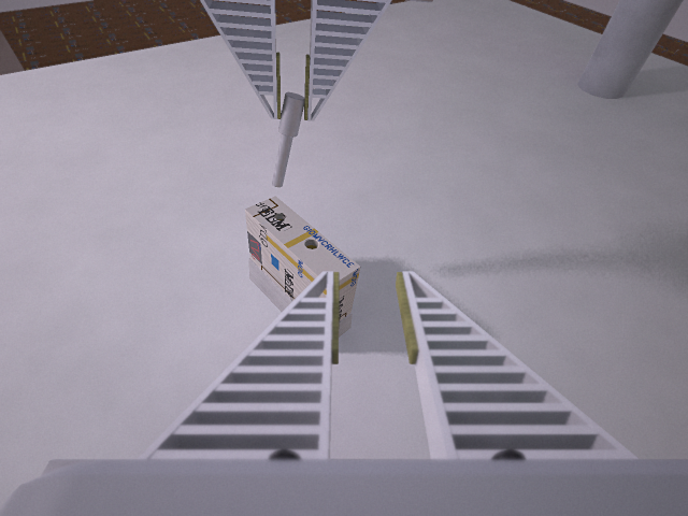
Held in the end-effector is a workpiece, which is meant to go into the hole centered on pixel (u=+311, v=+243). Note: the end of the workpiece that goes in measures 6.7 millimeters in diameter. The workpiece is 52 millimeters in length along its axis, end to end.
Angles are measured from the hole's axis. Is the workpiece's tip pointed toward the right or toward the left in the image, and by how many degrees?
Toward the left, 11°

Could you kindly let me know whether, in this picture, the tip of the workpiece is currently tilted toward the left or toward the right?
The tip is tilted toward the left.

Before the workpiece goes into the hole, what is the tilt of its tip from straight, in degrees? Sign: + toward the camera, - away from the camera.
+10°

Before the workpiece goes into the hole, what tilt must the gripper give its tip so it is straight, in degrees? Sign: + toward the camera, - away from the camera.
-10°

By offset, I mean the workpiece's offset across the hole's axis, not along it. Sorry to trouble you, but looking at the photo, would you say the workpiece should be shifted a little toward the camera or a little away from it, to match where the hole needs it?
toward

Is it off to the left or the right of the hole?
left

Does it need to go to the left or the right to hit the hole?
right

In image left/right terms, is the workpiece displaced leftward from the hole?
Yes
